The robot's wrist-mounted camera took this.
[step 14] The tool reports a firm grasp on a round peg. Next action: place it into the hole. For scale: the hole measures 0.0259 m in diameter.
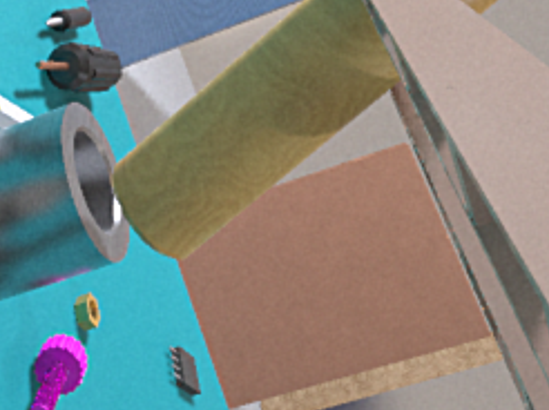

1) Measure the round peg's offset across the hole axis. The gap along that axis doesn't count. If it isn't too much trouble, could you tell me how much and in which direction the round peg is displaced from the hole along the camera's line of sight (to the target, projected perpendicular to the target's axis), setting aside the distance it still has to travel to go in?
13.2 mm toward the camera
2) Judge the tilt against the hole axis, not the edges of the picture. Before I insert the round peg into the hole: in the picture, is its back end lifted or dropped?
Lifted
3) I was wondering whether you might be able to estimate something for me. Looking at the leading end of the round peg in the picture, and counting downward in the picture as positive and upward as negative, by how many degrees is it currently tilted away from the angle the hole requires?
+19.3°
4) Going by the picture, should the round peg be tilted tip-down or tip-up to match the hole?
tip-up
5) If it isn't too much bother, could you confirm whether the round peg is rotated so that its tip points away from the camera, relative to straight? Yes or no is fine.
Yes
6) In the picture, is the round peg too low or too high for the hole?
It's too low in the picture.
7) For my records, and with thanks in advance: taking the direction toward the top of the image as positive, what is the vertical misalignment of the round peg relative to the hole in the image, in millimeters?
-11.3 mm
